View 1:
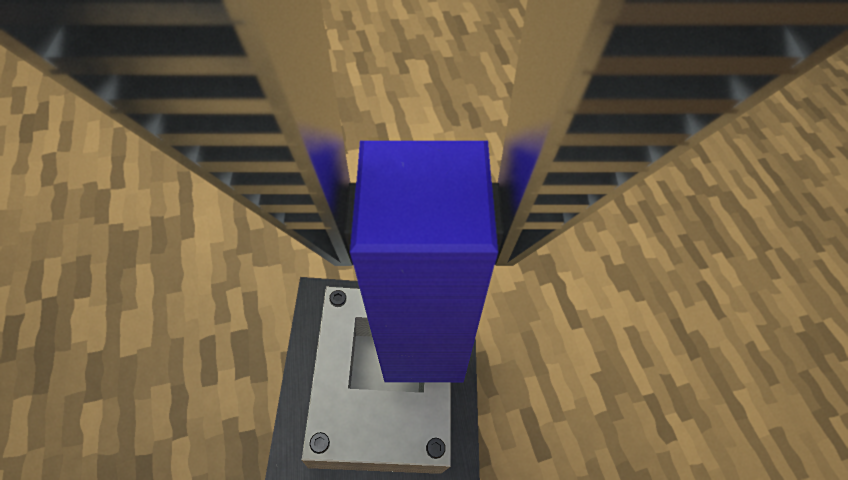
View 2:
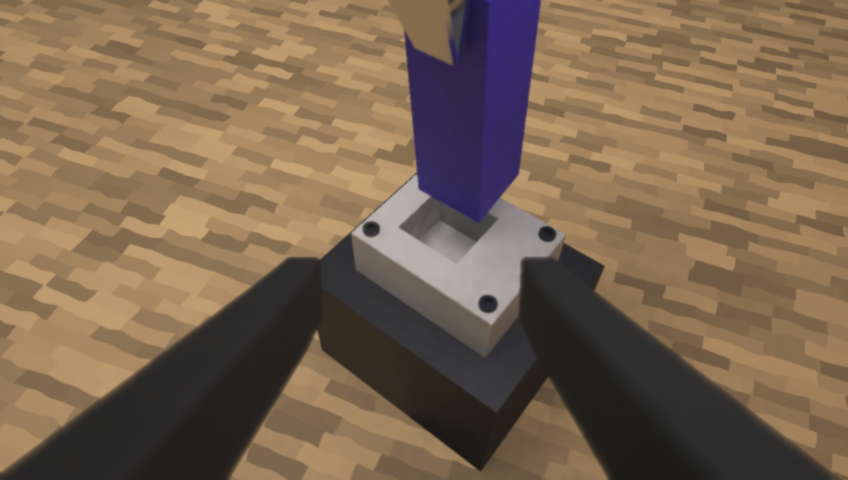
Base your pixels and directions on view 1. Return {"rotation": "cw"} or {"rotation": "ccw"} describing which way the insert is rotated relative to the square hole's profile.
{"rotation": "ccw"}
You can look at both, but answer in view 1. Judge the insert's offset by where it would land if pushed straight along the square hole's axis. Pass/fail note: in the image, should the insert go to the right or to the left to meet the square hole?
To the left
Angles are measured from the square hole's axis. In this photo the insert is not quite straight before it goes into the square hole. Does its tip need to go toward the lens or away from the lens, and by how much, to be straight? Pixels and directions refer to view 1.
Toward the lens, 2°
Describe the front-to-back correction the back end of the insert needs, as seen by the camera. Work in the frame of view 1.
Leaning away from the camera
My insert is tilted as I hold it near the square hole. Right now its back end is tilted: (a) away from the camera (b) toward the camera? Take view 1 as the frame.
b
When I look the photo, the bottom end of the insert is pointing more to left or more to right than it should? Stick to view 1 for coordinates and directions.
right
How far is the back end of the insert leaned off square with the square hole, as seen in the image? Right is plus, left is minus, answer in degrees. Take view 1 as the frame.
-6°
